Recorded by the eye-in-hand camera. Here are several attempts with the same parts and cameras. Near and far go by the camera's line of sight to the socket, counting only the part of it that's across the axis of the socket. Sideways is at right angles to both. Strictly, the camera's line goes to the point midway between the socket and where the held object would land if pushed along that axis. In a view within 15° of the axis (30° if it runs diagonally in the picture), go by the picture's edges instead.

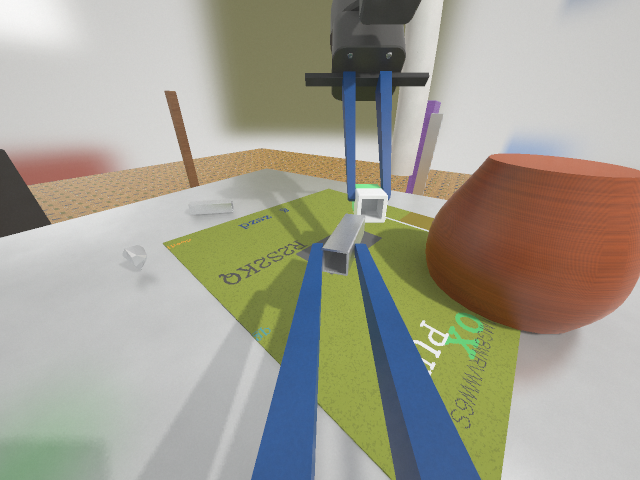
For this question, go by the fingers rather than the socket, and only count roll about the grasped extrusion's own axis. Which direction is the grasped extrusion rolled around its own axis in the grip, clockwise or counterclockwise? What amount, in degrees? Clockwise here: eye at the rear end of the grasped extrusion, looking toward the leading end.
0°
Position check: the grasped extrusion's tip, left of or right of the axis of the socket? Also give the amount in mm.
16.1 mm left
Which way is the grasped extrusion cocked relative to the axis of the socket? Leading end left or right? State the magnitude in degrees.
16° right
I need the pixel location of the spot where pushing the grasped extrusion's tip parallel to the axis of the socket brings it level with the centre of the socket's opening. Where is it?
(352, 217)

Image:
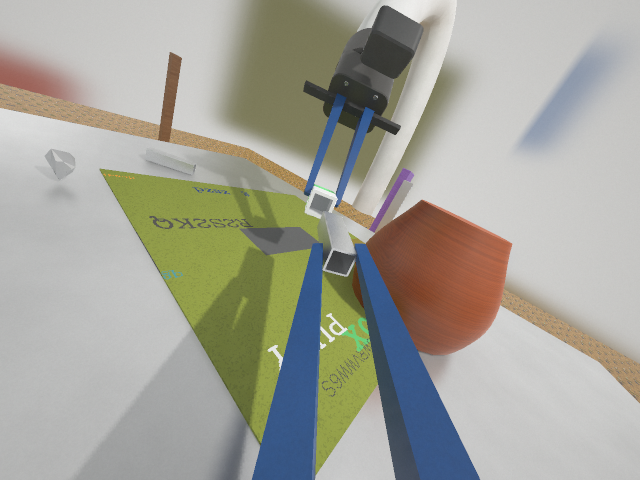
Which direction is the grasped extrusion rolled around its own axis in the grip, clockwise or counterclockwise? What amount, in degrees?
21° clockwise
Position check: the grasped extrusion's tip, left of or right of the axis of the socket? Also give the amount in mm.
6.1 mm right
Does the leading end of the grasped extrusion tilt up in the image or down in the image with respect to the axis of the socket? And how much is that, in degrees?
8° up
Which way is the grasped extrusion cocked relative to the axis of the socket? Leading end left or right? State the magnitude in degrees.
3° left
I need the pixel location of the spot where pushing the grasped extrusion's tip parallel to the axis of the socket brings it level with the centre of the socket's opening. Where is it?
(327, 213)

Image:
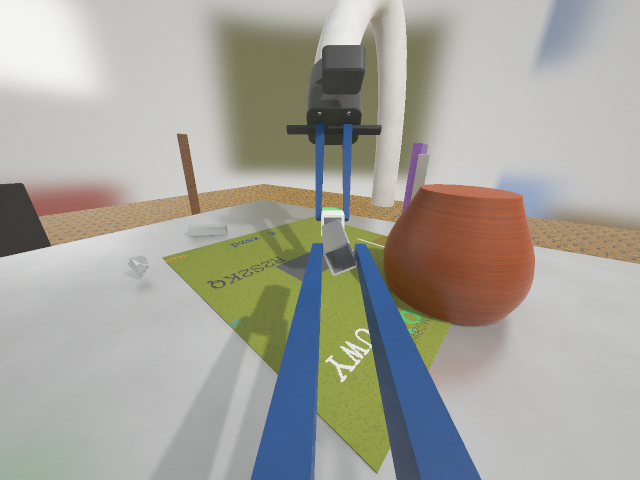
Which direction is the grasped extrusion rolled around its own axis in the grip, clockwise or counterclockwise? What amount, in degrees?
23° counterclockwise
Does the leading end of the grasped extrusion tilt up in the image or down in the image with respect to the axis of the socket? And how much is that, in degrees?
0°
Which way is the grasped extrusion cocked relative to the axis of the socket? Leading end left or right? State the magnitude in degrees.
2° left
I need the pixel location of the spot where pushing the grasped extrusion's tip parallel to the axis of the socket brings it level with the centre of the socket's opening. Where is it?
(332, 217)

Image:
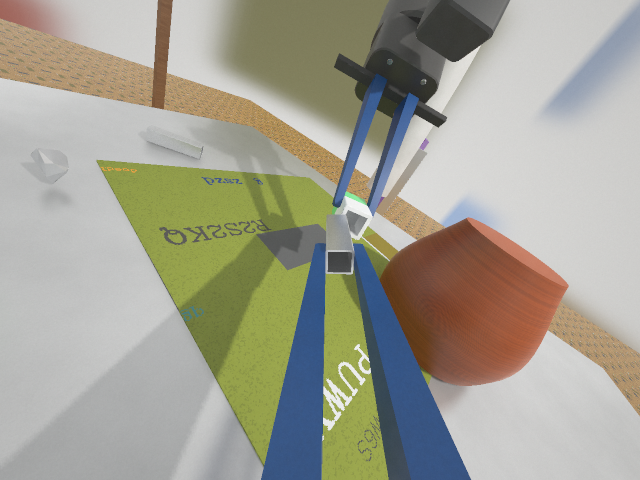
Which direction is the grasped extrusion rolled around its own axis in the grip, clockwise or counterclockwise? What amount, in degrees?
0°
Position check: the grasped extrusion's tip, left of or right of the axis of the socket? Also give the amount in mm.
12.2 mm left
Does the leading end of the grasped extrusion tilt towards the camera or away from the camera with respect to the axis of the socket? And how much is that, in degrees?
3° away
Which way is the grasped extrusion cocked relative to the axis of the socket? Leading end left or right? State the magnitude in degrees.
0°
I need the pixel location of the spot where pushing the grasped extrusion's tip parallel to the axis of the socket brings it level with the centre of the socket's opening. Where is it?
(336, 222)

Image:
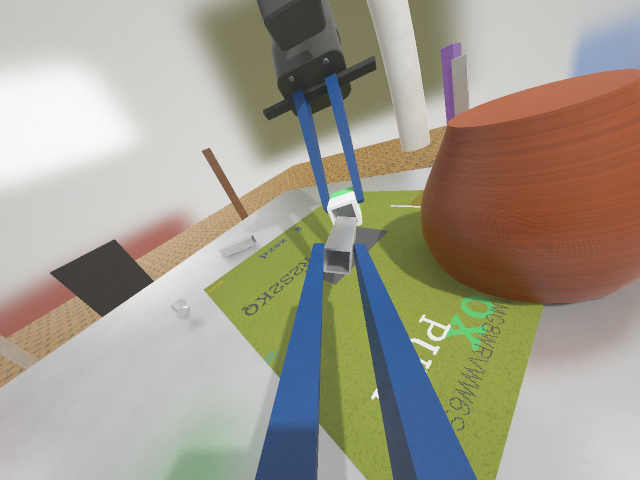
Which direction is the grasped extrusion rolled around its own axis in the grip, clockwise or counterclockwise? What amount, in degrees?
0°
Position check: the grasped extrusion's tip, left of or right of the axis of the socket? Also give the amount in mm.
1.6 mm right
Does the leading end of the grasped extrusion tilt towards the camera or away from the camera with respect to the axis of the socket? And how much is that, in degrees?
4° away
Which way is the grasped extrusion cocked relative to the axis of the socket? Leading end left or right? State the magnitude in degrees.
4° right
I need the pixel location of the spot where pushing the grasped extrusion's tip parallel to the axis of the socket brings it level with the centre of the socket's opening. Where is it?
(346, 220)

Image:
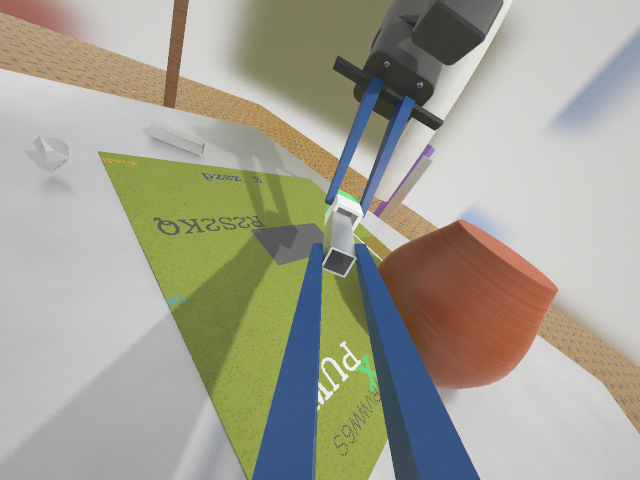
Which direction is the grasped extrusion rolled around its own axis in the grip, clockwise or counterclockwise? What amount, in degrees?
24° clockwise
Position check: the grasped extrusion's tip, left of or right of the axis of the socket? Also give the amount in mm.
4.5 mm left
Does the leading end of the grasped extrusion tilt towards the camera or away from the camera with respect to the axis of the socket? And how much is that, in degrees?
1° away
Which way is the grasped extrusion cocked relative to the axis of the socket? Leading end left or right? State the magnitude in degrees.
1° right
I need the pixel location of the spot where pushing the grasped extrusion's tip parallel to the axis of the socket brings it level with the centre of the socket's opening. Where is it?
(337, 220)
